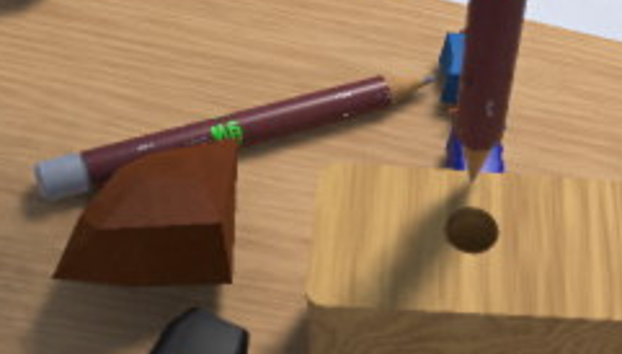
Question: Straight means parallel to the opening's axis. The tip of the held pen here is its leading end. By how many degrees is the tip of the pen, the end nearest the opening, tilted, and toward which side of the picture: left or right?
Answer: 2° to the right
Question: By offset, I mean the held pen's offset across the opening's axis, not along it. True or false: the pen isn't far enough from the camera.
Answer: False
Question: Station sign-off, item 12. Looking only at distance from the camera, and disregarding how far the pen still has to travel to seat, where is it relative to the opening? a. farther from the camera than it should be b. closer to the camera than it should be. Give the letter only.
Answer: a
